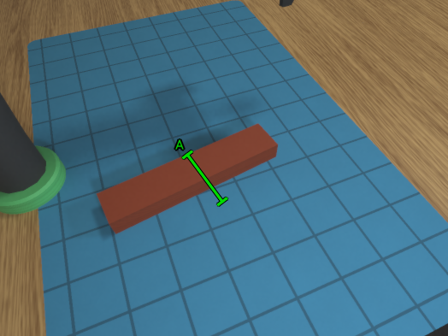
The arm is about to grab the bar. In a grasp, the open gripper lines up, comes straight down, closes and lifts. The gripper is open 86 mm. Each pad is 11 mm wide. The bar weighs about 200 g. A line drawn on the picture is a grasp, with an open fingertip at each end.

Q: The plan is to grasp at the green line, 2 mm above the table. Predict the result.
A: It's held firmly, and lifts cleanly.
